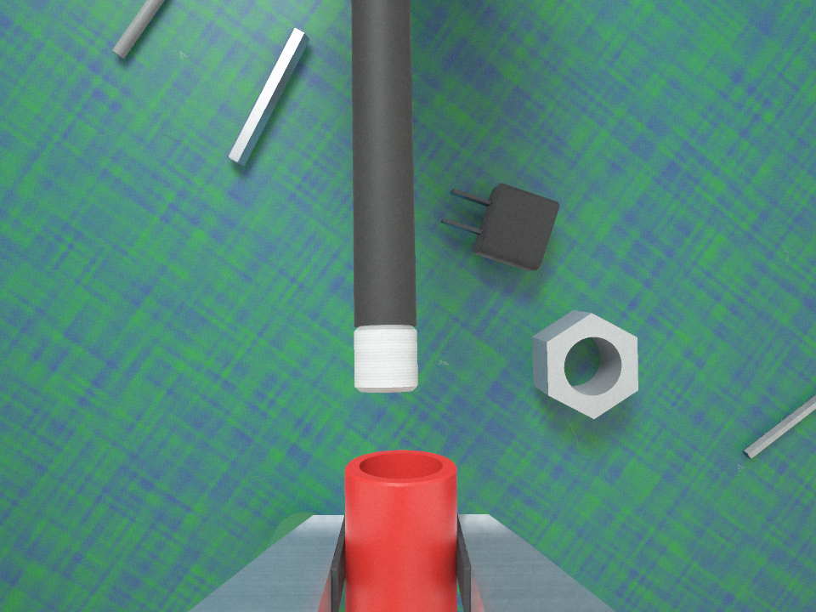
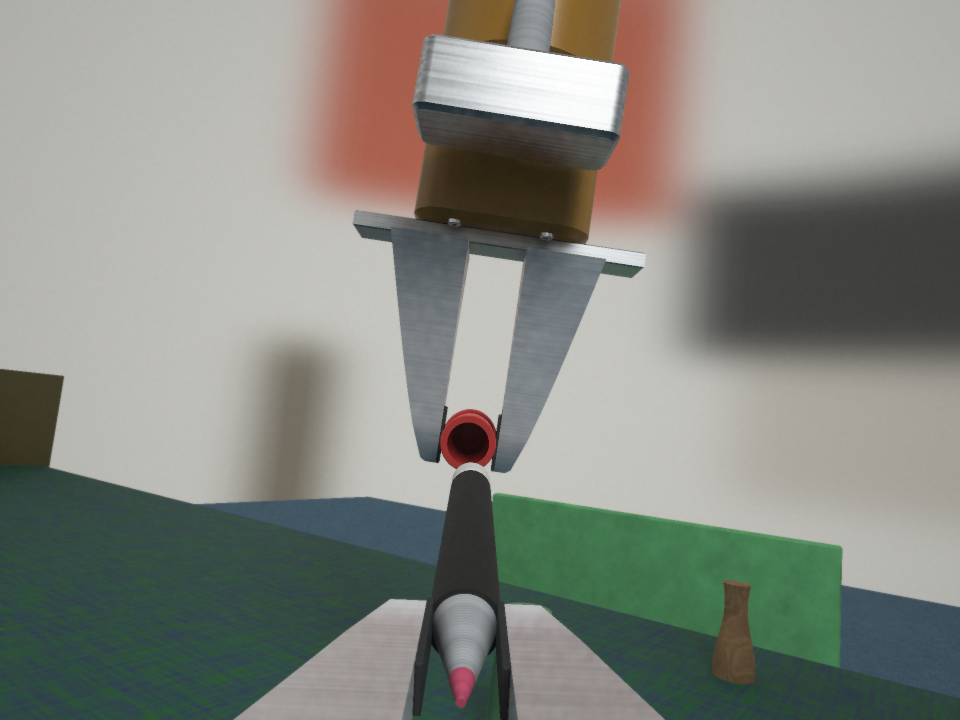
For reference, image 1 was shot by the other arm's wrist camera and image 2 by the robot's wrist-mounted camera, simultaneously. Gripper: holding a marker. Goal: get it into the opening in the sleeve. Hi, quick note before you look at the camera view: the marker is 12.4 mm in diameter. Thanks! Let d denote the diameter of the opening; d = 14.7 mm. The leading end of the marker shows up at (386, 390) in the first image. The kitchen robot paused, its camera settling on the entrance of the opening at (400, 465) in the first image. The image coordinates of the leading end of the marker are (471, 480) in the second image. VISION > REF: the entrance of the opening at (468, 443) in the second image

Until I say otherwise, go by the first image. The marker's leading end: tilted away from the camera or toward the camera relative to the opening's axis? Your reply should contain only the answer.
Toward

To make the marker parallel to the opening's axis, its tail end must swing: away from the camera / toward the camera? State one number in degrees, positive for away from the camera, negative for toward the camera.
-6

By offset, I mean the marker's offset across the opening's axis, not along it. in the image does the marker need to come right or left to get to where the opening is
right

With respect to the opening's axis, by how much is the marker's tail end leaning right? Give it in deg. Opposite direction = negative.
-1

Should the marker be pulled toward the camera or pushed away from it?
pulled

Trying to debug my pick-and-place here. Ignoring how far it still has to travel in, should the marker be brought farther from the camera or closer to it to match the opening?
Closer

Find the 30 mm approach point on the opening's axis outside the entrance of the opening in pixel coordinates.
(400, 294)

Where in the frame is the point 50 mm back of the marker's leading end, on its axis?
(382, 144)

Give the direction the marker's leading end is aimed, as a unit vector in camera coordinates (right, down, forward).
[0.02, 1.00, -0.09]

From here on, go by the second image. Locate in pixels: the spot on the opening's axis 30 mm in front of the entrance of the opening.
(466, 450)

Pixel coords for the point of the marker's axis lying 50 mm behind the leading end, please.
(469, 525)

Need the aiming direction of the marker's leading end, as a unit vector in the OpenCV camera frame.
[0.00, -0.03, 1.00]

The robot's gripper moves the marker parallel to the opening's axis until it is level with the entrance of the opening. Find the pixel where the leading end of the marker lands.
(471, 476)

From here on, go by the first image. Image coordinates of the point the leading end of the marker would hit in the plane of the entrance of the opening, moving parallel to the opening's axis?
(386, 447)
